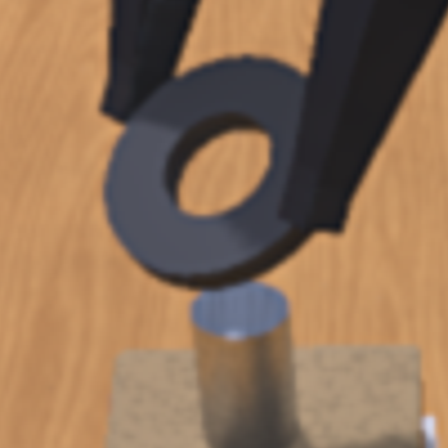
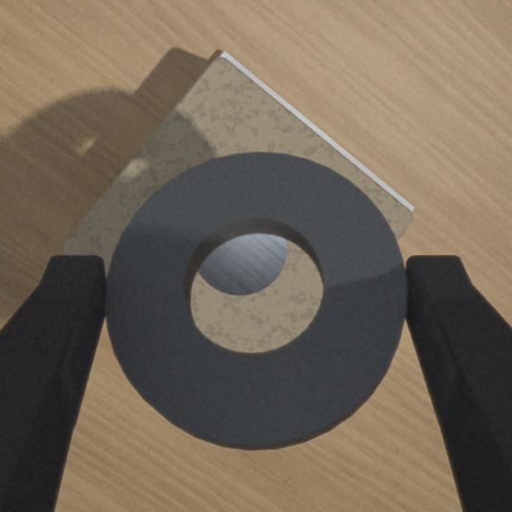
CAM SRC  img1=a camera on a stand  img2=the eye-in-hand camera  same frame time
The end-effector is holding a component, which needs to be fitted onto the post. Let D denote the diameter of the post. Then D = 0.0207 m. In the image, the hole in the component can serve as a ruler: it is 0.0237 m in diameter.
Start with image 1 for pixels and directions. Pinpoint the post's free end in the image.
(239, 308)
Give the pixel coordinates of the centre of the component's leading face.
(231, 181)
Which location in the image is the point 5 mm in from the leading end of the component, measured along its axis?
(220, 168)
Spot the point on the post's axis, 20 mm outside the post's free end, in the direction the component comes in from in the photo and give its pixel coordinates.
(231, 226)
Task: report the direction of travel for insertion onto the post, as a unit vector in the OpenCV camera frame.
[-0.02, 0.72, 0.70]
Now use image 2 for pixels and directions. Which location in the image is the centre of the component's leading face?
(256, 295)
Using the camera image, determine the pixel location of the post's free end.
(239, 247)
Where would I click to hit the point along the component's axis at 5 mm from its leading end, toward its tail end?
(253, 285)
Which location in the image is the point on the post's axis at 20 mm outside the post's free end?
(232, 263)
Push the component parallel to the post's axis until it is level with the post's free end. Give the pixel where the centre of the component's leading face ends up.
(261, 268)
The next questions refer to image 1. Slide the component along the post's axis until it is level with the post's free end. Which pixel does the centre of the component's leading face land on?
(242, 291)
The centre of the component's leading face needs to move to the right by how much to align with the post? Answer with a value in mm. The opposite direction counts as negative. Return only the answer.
-0.9
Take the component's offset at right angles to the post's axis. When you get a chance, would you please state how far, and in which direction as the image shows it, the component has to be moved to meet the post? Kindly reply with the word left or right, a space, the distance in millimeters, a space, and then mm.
left 0.9 mm
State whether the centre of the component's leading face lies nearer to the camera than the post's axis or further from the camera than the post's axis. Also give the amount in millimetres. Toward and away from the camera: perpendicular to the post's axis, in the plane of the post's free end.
Further, 6.4 mm
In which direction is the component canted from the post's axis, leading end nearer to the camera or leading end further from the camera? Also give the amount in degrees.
Further, 22 degrees
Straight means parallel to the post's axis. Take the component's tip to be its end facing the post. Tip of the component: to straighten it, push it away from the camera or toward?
Toward
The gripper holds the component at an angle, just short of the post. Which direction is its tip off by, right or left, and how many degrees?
Right, 23 degrees
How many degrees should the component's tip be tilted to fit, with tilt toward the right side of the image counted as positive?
-23°
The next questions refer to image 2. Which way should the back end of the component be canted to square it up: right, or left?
It should be canted right.
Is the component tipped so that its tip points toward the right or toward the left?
Its tip points toward the right.
